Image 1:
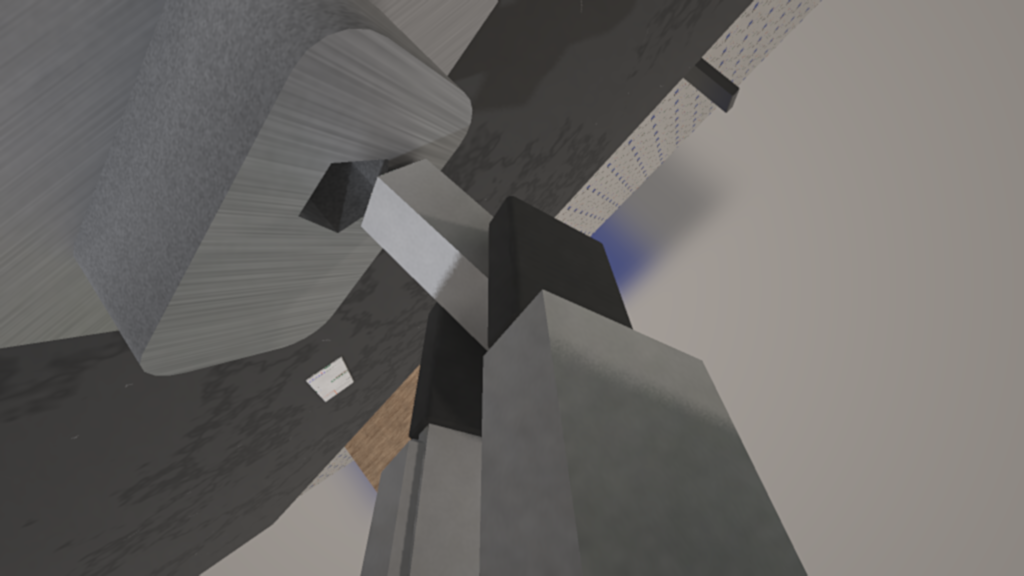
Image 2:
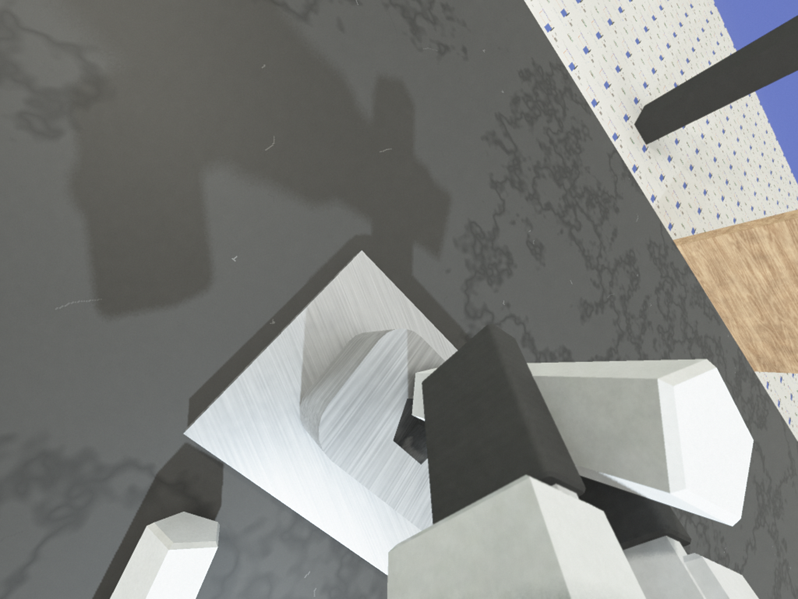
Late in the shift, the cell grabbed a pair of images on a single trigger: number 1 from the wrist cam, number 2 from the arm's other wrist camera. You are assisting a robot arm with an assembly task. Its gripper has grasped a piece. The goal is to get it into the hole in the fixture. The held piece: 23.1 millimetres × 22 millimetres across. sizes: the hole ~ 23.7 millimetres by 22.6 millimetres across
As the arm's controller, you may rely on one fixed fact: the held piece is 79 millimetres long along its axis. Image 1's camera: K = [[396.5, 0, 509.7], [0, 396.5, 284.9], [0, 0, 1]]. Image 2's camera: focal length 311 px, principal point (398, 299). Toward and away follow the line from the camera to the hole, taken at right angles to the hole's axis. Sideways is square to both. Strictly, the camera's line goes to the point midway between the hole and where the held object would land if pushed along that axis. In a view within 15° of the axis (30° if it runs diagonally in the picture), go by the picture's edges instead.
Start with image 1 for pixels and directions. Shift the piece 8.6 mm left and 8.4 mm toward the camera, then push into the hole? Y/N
No. Tilt the piece's tail end 5 deg left and 2 deg away from the camera, pivoting on its tip. Turn it 14 deg clockwise, as seen from its tail end. Then make that move, and guide it straight in.
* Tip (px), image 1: (396, 195)
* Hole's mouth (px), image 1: (350, 195)
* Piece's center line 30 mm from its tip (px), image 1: (479, 271)
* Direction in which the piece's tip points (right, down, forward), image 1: [-0.72, -0.66, 0.23]
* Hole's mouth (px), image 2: (422, 427)
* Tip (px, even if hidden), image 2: (436, 395)
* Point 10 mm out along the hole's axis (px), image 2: (438, 434)
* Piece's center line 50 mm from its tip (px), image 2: (548, 412)
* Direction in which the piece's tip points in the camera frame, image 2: [-0.40, 0.20, 0.90]
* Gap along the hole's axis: 2.3 mm
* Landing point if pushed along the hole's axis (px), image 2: (432, 394)
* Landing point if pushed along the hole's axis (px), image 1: (391, 189)

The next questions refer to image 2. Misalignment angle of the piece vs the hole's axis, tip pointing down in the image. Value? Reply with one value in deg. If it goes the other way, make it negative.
+2

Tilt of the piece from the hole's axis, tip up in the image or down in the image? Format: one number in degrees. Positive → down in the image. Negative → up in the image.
+2
